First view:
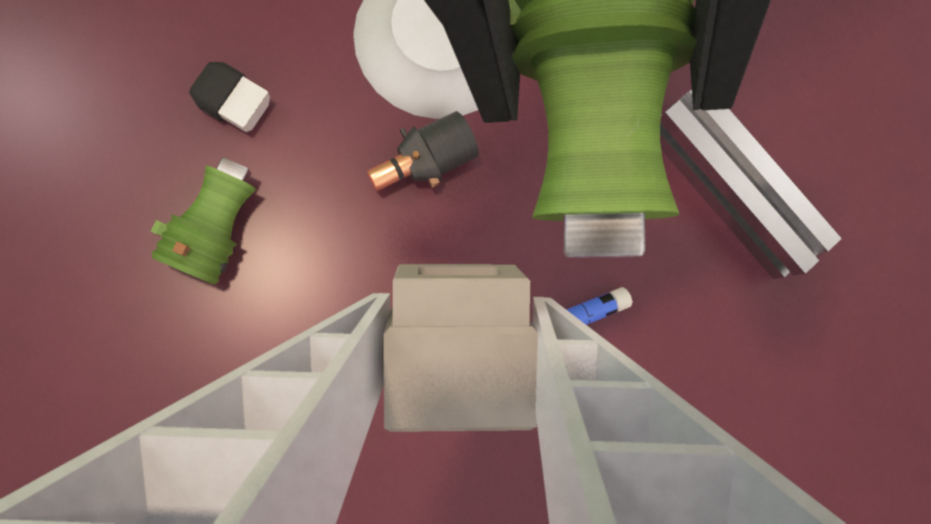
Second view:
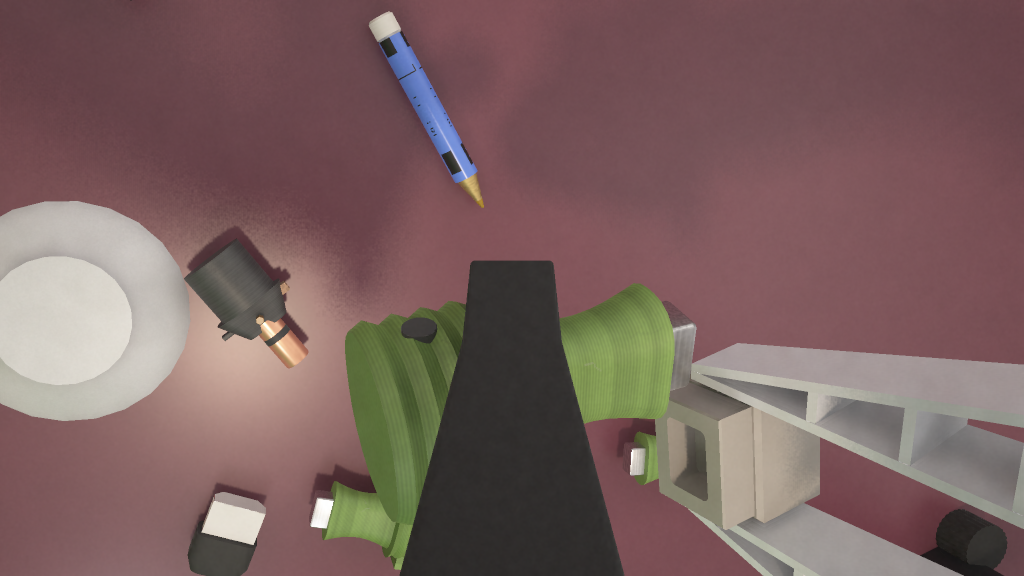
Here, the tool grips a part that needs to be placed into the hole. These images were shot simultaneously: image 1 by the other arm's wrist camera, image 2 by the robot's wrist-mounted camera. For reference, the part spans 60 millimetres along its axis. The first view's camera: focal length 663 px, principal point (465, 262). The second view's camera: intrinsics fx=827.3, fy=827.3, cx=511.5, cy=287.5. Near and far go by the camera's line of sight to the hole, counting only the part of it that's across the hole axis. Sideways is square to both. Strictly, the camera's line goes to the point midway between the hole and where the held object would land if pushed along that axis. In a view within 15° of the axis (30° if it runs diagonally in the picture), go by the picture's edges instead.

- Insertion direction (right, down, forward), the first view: [-0.01, 0.99, 0.13]
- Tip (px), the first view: (604, 256)
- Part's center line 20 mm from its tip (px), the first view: (603, 149)
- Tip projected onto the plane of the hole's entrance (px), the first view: (603, 273)
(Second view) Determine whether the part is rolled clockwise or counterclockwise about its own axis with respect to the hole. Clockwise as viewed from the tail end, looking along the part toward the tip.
Clockwise
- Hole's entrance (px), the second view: (687, 458)
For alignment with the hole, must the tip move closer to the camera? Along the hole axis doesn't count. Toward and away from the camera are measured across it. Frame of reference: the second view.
No
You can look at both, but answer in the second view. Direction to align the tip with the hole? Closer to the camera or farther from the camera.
Farther
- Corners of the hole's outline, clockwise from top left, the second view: (666, 415), (704, 433), (708, 503), (670, 482)
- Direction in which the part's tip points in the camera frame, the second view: [0.91, -0.20, 0.35]
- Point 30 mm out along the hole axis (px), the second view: (566, 511)
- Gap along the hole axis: 3.2 mm
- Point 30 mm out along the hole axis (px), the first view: (460, 108)
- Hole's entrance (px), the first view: (459, 270)
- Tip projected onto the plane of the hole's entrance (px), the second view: (690, 338)
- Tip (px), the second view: (678, 342)
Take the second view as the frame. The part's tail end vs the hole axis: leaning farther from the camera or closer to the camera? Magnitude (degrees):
7 deg farther
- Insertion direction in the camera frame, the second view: [0.85, -0.23, 0.48]
